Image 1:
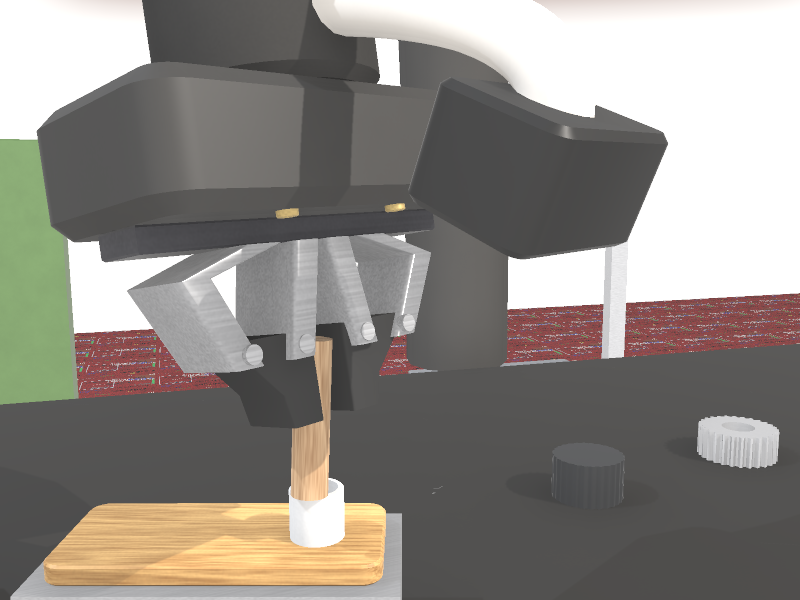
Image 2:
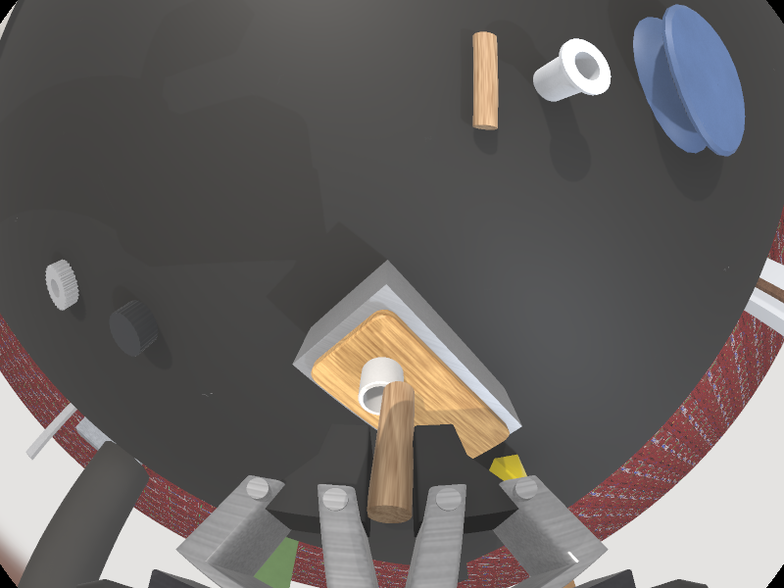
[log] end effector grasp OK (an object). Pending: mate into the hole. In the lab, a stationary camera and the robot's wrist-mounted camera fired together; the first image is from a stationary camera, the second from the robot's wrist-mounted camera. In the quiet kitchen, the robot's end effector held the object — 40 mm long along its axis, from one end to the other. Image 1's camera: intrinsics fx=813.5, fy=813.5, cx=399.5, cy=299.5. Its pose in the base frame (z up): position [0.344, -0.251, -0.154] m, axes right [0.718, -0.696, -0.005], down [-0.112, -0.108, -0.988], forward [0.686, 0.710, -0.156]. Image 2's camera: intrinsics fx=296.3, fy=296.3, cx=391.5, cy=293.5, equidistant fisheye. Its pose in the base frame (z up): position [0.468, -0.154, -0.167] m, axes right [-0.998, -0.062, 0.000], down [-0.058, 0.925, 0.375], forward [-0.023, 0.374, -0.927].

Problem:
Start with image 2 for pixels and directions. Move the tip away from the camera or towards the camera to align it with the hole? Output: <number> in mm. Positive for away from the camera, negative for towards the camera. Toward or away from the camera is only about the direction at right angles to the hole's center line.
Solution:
3.3
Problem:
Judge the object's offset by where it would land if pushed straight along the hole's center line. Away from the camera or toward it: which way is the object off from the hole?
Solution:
toward
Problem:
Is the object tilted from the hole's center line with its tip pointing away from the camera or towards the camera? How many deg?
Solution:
0°
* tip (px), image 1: [309, 494]
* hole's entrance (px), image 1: [316, 486]
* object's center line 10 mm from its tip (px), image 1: [310, 455]
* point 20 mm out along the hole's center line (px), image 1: [314, 412]
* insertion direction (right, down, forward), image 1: [0.01, 0.99, 0.16]
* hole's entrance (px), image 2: [381, 400]
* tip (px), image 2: [398, 393]
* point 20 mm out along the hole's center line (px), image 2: [379, 451]
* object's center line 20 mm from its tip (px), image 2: [394, 445]
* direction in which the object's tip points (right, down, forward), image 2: [0.07, -0.38, 0.92]
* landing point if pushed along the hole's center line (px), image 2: [398, 392]
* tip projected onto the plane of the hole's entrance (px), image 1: [309, 496]
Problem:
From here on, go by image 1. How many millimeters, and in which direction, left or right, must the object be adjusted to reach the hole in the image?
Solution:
1.8 mm, right
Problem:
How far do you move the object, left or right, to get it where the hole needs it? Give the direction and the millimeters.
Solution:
1.8 mm right
